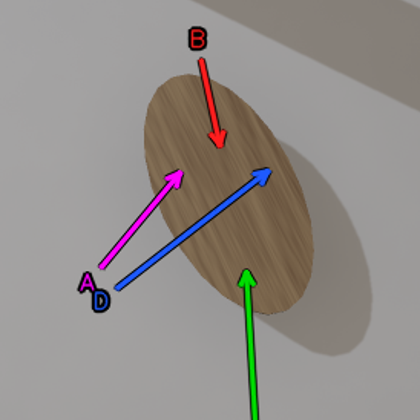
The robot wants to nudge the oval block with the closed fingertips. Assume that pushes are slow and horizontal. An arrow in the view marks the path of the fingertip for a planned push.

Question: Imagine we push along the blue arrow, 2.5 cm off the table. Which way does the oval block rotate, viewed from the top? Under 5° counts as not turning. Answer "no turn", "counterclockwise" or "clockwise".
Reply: counterclockwise
